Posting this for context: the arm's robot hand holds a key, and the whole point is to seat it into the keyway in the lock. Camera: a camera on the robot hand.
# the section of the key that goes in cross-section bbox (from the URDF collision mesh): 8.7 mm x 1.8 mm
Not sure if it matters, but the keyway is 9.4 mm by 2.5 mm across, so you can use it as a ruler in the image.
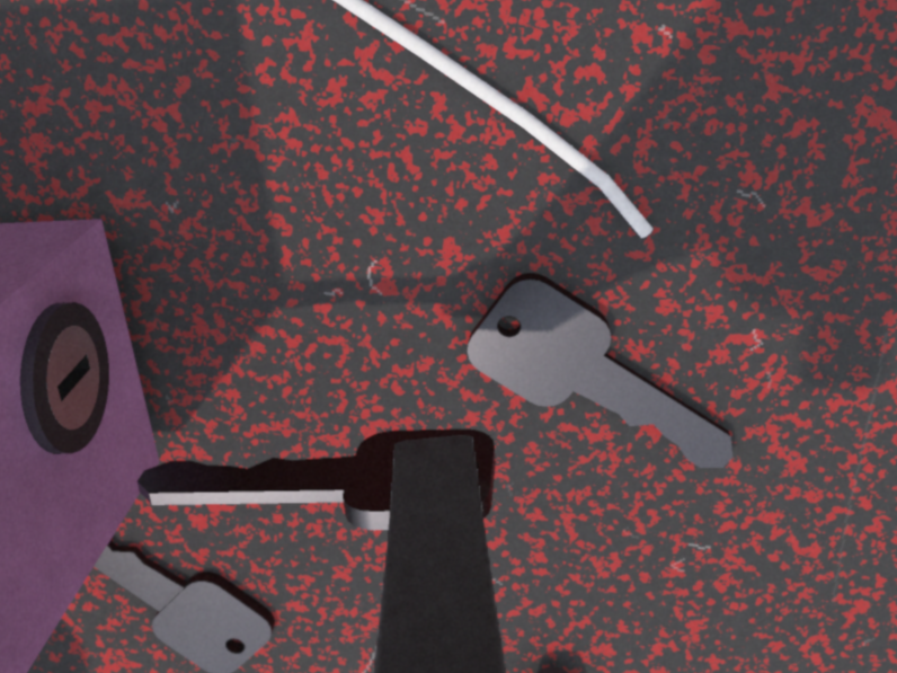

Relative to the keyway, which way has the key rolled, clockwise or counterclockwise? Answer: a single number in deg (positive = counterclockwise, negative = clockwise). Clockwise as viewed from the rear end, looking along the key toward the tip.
-2

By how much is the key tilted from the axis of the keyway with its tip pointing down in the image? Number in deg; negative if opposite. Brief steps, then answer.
Tip at (141,481)
30 mm back along its center line: (352,477)
If it were straight, that would be at (352,477)
The difference has a component of 0.3 px down in the image
At about 7.44 px/mm, that's 0.3 / 7.44 = 0.0 mm
Its rear end leans asin(0.0 / 30) = 0° that way
So: 0

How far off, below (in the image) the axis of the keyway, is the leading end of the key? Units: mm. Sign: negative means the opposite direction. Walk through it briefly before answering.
Tip at (141,481), keyway at (74,377)
Gap along the axis ≈ 9.9 mm
Pushed straight in, it lands at (74,482)
Its miss has a component of 105.4 px down in the image
Scale that way ≈ 7.17 px/mm
Offset = 105.4 / 7.17 = 14.7 mm
So: 14.7

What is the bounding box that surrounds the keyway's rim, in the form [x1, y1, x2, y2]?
[56, 353, 90, 402]

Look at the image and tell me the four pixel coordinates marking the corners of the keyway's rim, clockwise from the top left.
(86,353), (90,368), (61,402), (56,386)

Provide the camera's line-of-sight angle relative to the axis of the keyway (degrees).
62°

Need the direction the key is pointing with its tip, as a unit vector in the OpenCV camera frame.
[-1.00, 0.04, 0.09]
